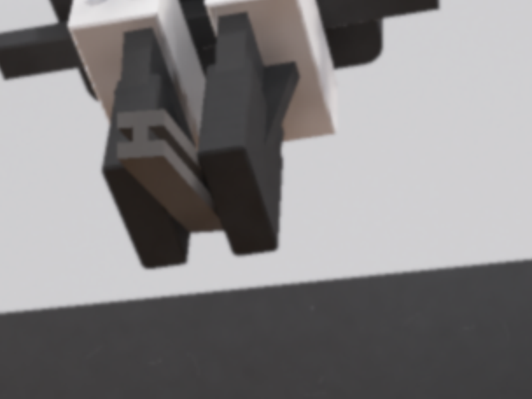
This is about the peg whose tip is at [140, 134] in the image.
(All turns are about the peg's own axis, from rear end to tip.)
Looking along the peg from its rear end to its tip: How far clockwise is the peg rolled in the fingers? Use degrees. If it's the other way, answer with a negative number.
-4.6
